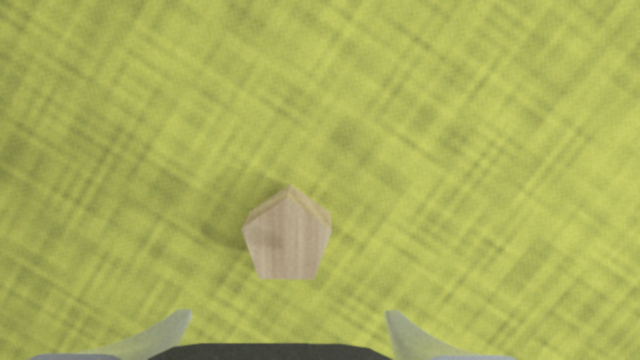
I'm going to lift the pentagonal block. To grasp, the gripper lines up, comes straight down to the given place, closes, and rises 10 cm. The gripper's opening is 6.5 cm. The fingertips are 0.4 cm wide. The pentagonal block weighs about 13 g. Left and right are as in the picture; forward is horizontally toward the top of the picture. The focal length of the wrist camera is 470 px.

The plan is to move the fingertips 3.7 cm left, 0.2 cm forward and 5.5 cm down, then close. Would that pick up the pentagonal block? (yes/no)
no

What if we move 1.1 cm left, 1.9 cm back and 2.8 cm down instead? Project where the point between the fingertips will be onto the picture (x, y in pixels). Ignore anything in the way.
(266, 322)

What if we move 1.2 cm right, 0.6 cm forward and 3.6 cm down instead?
(323, 258)

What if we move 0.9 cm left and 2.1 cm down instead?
(268, 287)

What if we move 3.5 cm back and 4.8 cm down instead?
(295, 331)

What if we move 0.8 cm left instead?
(263, 314)
